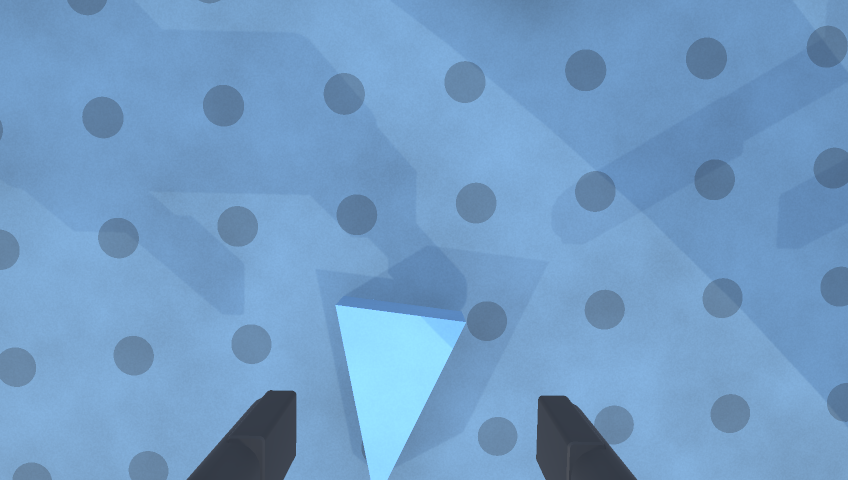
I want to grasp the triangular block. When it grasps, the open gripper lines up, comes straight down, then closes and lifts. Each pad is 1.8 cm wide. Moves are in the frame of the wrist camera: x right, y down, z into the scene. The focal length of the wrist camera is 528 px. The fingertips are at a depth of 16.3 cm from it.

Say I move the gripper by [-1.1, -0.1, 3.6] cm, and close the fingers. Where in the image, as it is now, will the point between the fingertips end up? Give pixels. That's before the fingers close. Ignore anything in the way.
[388, 390]

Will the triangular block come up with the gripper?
No
